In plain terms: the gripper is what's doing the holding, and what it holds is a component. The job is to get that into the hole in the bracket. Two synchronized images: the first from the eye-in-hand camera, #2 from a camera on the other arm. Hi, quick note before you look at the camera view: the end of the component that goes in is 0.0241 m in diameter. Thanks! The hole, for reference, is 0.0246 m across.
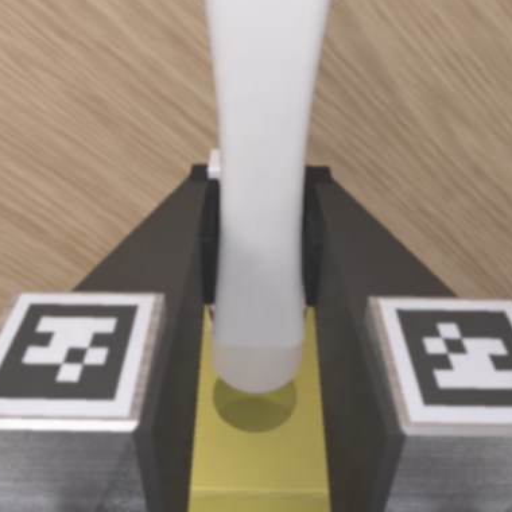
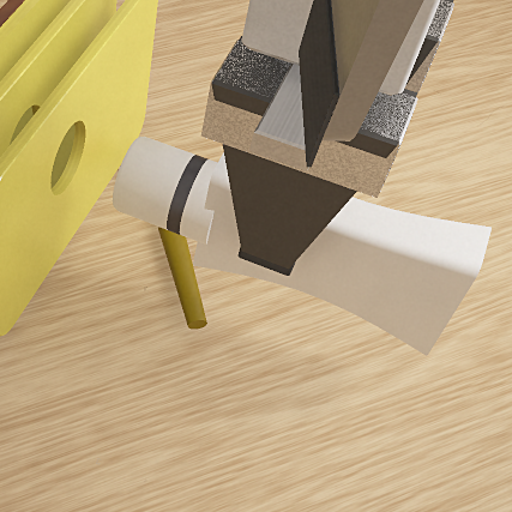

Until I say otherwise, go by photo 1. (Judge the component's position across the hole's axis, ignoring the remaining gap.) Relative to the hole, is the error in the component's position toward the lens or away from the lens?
Toward the lens

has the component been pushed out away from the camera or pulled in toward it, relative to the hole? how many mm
pulled in toward the camera, 3.2 mm
